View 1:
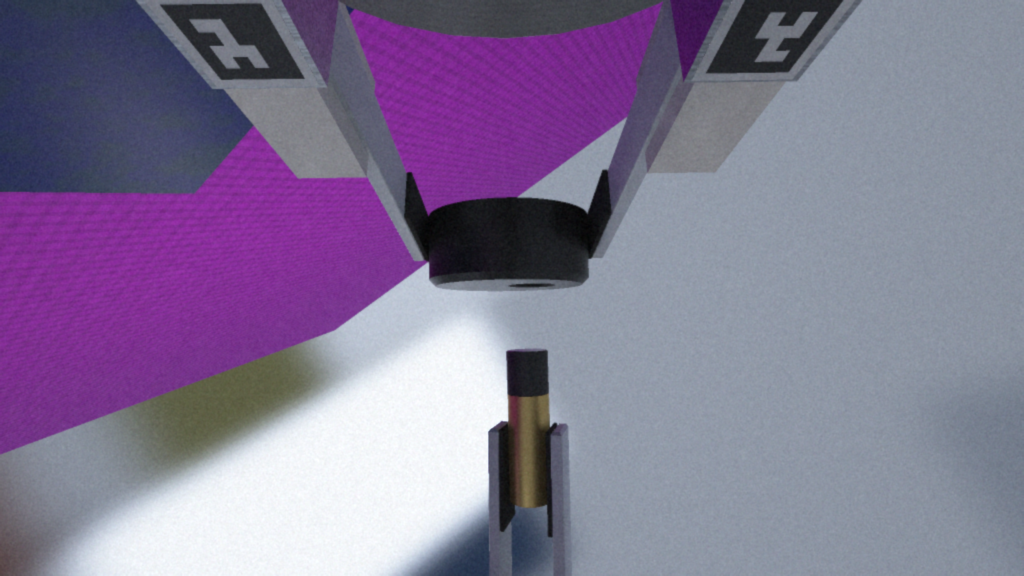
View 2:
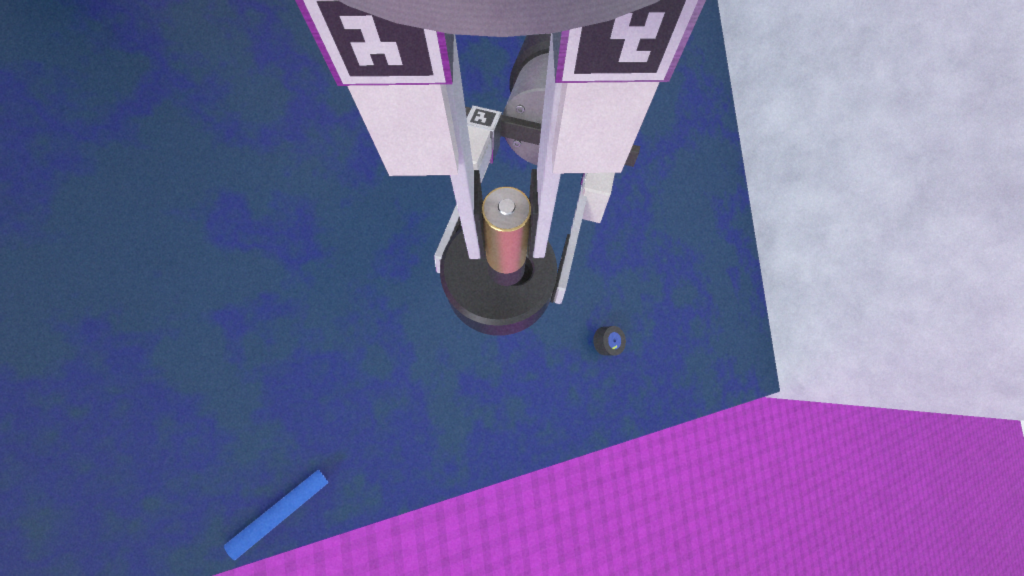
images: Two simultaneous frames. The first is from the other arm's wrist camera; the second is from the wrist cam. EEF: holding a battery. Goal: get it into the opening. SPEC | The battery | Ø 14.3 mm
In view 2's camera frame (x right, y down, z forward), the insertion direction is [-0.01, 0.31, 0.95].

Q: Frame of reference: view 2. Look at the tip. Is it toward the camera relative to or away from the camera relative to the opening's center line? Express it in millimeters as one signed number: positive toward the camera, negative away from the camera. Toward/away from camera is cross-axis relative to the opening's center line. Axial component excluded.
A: 8.2
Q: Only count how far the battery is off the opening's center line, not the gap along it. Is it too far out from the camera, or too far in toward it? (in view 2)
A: Too far in toward the camera, 8.2 mm.
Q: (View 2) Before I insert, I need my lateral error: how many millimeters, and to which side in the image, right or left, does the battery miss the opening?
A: 4.1 mm, left
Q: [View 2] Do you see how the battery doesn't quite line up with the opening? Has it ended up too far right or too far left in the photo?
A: It's ended up too far left.
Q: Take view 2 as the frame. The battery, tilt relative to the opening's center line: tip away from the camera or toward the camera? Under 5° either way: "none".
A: none
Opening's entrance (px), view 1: [532, 285]
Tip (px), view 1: [526, 349]
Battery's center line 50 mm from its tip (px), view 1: [531, 500]
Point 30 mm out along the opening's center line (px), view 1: [534, 378]
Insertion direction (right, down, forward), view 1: [-0.02, -1.00, 0.08]
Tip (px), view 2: [506, 268]
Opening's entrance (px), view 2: [516, 268]
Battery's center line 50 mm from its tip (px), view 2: [506, 208]
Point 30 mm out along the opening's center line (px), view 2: [517, 240]
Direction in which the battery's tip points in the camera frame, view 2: [-0.01, 0.30, 0.95]
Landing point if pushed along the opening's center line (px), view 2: [506, 285]
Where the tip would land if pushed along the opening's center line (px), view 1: [525, 287]
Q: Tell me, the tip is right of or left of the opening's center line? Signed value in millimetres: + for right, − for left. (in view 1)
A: -2.3
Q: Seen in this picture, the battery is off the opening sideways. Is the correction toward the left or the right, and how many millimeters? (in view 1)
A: Toward the right, 2.3 mm
